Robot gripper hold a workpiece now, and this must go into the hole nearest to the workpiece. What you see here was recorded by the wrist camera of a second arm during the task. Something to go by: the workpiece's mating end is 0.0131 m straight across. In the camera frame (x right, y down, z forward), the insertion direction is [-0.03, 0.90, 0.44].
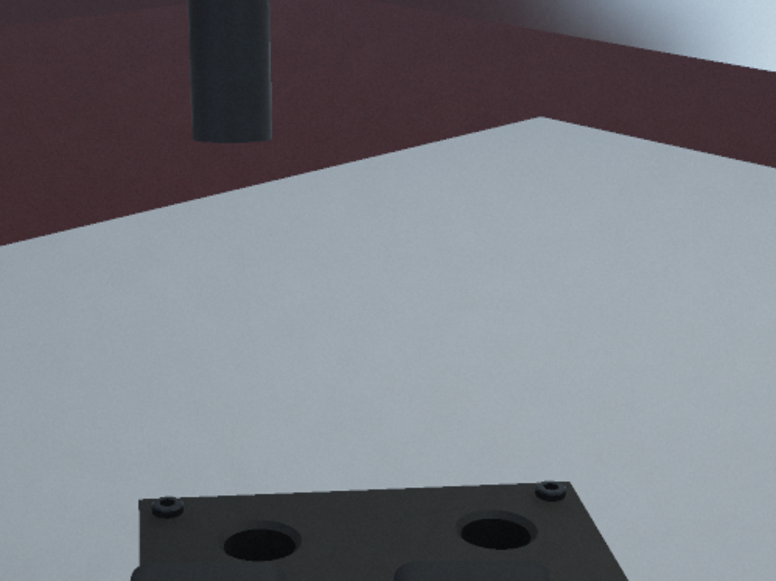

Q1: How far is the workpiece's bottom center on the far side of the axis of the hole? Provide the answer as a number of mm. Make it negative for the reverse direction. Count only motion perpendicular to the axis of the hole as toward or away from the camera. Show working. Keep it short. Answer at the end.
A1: Bottom at (232, 139), hole at (259, 540)
Gap along the axis ≈ 74.5 mm
Pushed straight in, it lands at (237, 536)
Its miss has a component of 4.5 px away from the camera
Scale that way ≈ 2.6 px/mm
Offset = 4.5 / 2.6 = 1.7 mm
So: 1.7

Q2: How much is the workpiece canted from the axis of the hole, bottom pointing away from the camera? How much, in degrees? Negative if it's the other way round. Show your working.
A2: If it were straight, the workpiece would be seen about 76° from end-on
It's seen about 85° from end-on
Its top leans 85 - 76 = 9° away from the camera, so its bottom points toward the camera
So: -9

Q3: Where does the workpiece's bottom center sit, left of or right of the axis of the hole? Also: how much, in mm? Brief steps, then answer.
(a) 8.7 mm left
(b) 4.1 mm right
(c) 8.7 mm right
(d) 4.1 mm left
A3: Bottom at (232, 139), hole at (259, 540)
Gap along the axis ≈ 74.5 mm
Pushed straight in, it lands at (237, 536)
Its miss has a component of 22.2 px left
Scale that way ≈ 5.39 px/mm
Offset = 22.2 / 5.39 = 4.1 mm
So: d
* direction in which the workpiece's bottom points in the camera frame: [0.00, 0.95, 0.31]
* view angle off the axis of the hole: 61°
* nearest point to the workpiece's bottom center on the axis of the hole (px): (257, 141)
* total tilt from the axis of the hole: 8°
